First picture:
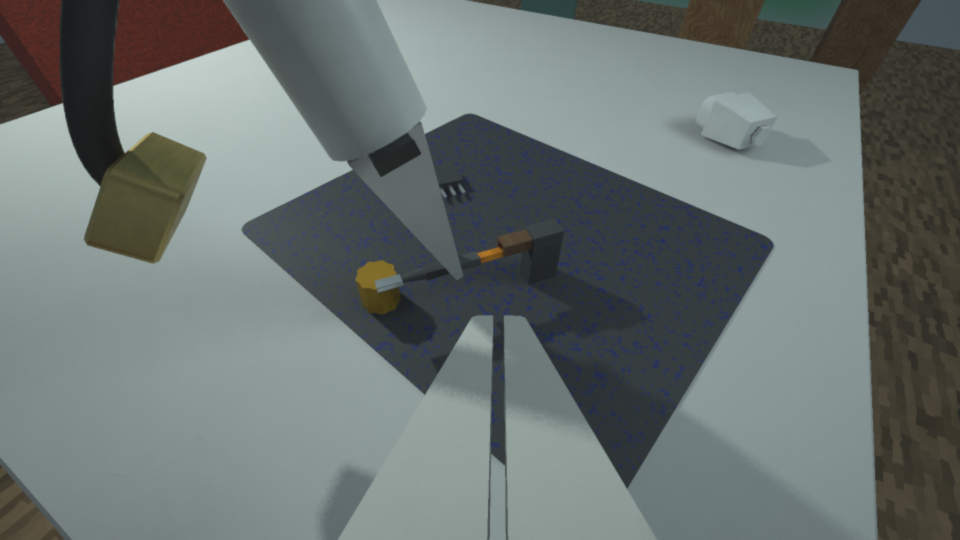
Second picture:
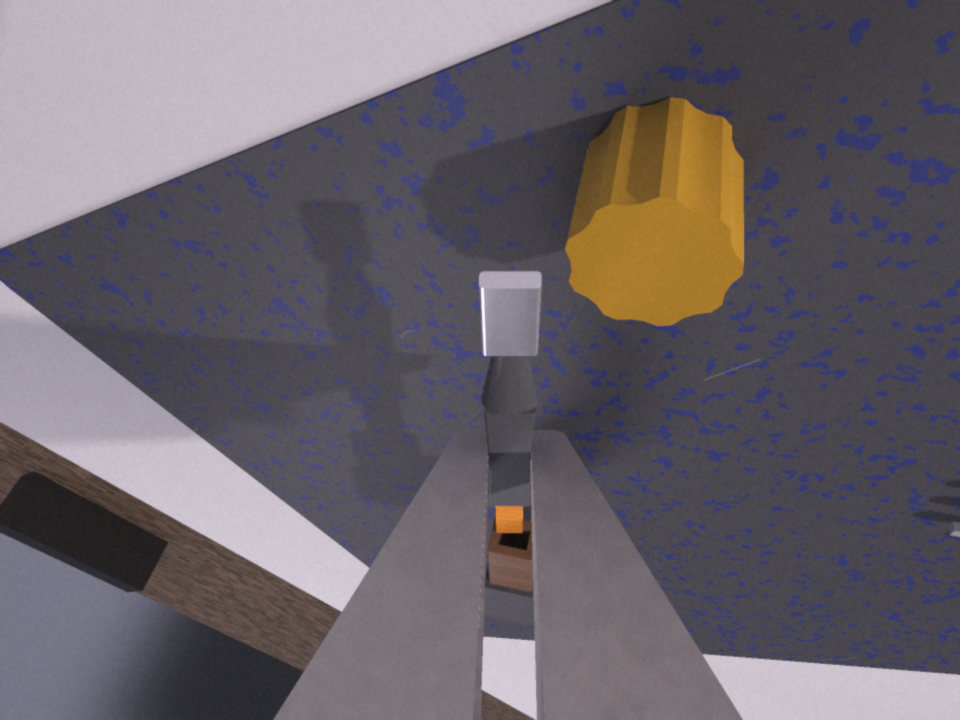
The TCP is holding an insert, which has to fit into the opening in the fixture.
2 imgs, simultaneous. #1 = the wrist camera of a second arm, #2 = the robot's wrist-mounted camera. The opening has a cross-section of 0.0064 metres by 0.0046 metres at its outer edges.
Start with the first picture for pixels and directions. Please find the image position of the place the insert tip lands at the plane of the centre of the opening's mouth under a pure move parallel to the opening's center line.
(501, 251)
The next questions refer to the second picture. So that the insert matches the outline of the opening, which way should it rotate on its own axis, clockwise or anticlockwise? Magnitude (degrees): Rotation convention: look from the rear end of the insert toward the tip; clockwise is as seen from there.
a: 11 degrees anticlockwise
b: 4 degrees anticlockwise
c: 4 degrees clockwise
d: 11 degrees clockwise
d
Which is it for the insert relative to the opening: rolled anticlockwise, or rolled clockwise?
Anticlockwise
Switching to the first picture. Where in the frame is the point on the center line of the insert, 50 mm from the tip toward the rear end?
(422, 274)
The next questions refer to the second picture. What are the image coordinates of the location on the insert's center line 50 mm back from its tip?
(509, 395)
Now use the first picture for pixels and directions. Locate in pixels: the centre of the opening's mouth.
(500, 247)
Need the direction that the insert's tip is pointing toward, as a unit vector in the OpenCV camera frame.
[0.93, -0.26, 0.27]
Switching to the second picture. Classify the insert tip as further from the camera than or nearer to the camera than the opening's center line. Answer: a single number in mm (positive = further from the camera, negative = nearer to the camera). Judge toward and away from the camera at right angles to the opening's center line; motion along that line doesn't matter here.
2.8
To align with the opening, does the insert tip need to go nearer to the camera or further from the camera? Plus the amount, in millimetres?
Nearer, 2.8 mm
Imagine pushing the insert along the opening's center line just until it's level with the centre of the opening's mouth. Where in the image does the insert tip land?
(509, 525)
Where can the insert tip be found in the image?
(509, 525)
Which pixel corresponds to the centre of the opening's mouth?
(514, 537)
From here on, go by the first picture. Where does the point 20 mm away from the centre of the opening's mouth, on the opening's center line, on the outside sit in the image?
(469, 255)
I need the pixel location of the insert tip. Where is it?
(501, 252)
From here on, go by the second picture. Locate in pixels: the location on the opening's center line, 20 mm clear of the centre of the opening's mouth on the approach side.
(515, 495)
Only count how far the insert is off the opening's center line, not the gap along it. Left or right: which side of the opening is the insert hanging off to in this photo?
left
